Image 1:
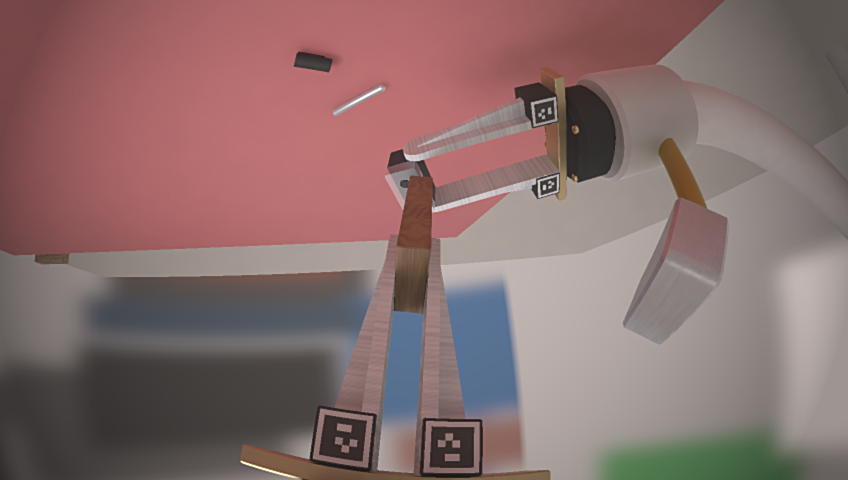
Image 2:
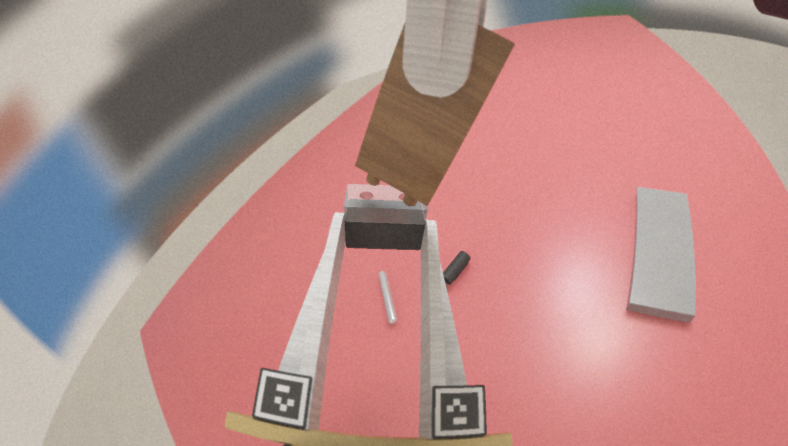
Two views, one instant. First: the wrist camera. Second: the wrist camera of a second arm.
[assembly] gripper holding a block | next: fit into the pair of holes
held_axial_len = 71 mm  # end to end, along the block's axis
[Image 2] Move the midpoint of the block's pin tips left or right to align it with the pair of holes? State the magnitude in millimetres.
left, 1.7 mm
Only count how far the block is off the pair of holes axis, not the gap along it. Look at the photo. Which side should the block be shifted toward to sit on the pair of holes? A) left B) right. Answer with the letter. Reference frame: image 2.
A
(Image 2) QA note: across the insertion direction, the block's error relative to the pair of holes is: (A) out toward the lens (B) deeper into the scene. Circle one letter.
A
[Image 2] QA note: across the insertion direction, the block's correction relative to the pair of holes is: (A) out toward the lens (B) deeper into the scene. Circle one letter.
B
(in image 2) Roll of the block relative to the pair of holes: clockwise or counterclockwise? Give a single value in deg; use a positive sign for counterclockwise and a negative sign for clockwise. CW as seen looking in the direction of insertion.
-24
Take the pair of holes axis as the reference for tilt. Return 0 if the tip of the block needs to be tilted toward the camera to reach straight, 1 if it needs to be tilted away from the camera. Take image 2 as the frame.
0
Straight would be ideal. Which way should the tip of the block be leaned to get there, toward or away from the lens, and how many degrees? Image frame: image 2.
Toward the lens, 5°
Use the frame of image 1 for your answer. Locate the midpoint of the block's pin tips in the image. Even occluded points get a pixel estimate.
(419, 198)
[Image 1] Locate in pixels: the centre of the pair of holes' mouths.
(410, 194)
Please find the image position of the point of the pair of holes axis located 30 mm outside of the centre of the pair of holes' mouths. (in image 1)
(406, 233)
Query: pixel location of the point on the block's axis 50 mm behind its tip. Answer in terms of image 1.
(414, 250)
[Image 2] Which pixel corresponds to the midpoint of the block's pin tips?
(390, 192)
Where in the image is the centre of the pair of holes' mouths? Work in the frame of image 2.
(386, 196)
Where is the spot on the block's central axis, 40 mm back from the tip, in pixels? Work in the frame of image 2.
(429, 103)
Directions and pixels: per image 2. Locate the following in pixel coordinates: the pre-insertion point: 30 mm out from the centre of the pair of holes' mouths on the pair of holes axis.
(390, 130)
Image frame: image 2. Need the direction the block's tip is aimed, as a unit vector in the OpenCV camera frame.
[-0.32, 0.67, 0.66]
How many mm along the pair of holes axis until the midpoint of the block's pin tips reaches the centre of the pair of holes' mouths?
6.2 mm
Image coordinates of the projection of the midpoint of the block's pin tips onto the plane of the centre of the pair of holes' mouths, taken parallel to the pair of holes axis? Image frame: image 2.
(389, 204)
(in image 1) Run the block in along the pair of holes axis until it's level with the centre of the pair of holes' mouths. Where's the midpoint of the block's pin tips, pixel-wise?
(420, 190)
